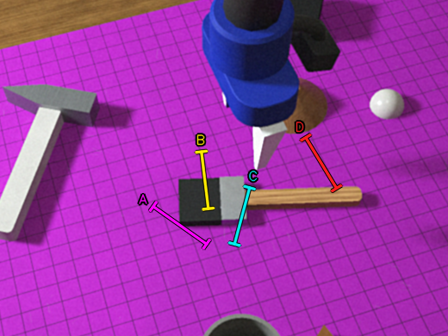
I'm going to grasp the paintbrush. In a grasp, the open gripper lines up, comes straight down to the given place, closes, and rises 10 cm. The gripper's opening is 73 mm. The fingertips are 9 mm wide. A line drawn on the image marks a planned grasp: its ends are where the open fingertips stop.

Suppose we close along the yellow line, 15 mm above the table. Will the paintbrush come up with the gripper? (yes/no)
no
